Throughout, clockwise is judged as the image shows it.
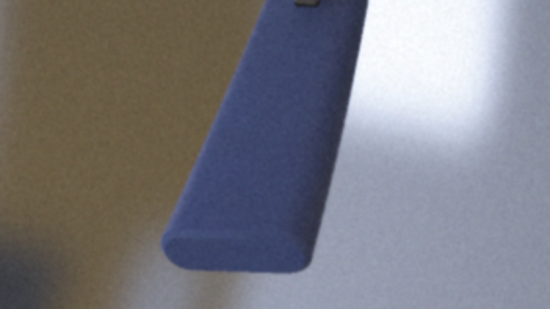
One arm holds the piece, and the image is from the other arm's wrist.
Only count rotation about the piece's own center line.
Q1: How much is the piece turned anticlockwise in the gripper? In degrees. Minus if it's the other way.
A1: 6
